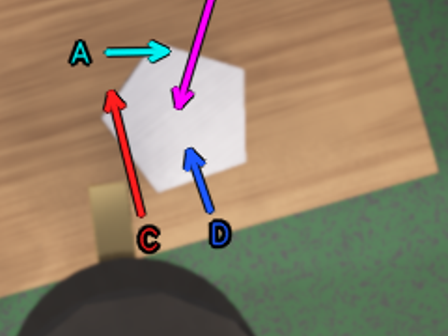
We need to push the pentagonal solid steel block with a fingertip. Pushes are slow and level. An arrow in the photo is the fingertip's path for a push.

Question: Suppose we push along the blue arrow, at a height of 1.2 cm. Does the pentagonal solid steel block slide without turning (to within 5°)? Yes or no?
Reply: Yes
